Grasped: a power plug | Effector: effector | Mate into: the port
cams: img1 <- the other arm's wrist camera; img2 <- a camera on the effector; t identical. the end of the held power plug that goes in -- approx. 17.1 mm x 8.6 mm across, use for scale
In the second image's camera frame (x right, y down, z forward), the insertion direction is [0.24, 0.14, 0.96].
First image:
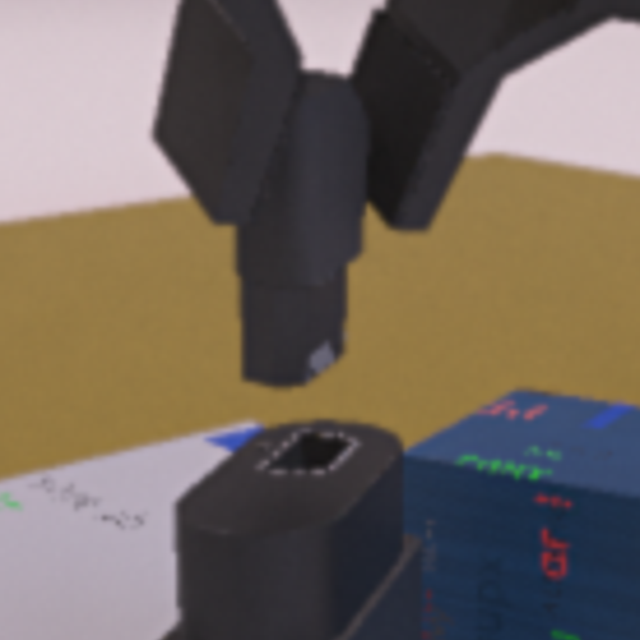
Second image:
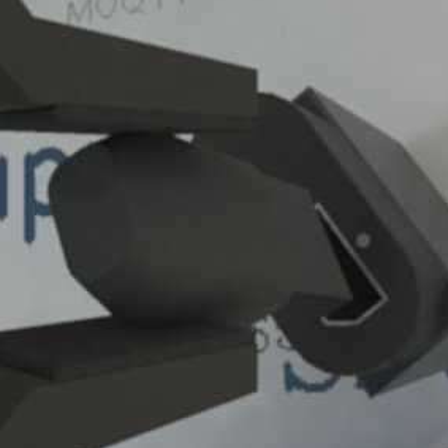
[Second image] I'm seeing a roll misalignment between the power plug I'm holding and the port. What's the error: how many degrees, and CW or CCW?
10° CW
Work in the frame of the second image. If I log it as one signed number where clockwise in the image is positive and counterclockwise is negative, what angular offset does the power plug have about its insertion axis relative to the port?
10°
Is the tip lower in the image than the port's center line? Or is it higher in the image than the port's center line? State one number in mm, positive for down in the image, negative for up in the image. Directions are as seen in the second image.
-1.4
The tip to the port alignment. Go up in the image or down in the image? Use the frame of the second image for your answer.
down
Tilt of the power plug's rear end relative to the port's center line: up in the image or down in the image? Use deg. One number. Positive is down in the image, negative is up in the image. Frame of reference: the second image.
-3
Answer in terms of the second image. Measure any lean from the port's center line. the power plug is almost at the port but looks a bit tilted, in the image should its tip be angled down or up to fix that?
its tip should be angled up.
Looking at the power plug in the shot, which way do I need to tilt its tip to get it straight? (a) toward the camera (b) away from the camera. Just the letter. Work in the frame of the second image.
b
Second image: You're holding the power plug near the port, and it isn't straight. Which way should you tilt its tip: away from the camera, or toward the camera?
away
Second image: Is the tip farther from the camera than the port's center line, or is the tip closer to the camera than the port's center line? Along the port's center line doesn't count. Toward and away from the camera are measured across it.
closer
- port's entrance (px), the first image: (312, 452)
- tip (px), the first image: (298, 365)
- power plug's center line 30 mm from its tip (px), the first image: (301, 153)
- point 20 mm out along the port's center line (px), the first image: (312, 314)
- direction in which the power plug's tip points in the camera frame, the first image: [-0.02, 0.82, 0.57]
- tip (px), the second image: (305, 258)
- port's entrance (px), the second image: (327, 270)
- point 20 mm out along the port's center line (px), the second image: (271, 266)
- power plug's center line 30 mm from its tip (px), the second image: (154, 225)
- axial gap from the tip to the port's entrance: 12.7 mm
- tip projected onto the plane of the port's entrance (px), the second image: (338, 262)
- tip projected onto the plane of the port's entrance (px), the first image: (299, 451)
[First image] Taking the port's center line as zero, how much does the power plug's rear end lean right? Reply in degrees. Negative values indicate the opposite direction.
1
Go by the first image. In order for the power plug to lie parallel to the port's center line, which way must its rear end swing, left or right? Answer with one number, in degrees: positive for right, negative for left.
-1
